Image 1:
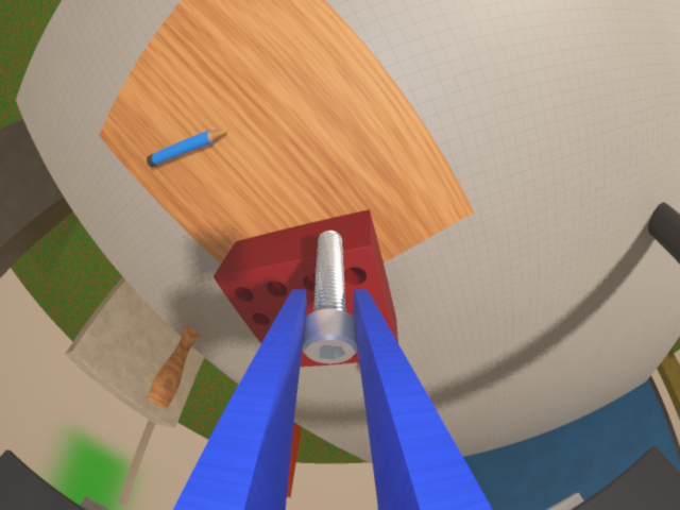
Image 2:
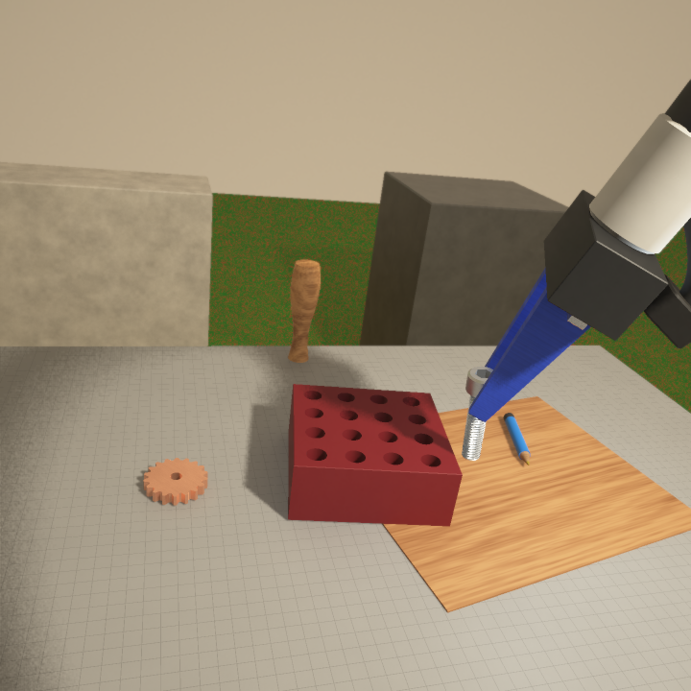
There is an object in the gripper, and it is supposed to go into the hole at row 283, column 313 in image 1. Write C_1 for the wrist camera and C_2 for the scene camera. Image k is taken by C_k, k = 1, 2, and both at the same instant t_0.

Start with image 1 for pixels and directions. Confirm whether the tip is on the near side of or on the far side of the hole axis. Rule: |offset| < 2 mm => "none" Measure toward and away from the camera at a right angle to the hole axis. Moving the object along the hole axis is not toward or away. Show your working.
Image 1: tip at (330, 240), hole at (313, 283)
Image 2: tip at (470, 455), hole at (423, 438)
Let g be the gap along the axis, d the offset away from image 1's camera, and s the offset to the right in image 1
s ≈ 4.6 mm
In image 1 it looks -29.6 mm out along the axis: 0.68 g + 0.73 d - 0.01 s = -29.6
In image 2 it looks 41.2 mm across the axis (right is positive): -0.98 d - 0.19 s = 41.2
Solving: g = 2.6 mm, d = -42.9 mm
Answer: Near side
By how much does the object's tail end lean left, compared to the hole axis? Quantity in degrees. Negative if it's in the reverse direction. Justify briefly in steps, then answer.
Tip at (330, 240)
50 mm back along its center line: (329, 298)
If it were straight, that would be at (319, 293)
The difference has a component of 11.4 px right
At about 1.96 px/mm, that's 11.4 / 1.96 = 5.8 mm
Its tail end leans asin(5.8 / 50) = 7° that way, so its tip points left
Answer: -7
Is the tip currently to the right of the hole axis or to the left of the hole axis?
Right
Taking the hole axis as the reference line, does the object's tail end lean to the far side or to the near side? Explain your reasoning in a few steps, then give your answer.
If it were straight, the object would be seen about 34° from end-on
It's seen about 37° from end-on
Its tail end leans 37 - 34 = 3° to the far side, so its tip points to the near side
Answer: Far side
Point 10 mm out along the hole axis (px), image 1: (311, 292)
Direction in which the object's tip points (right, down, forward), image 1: [-0.03, -0.65, 0.76]
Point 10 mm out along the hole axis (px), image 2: (425, 429)
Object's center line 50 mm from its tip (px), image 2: (478, 407)
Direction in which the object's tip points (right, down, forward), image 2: [-0.03, 0.86, 0.50]
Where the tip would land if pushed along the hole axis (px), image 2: (469, 457)
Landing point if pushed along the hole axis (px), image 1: (330, 237)
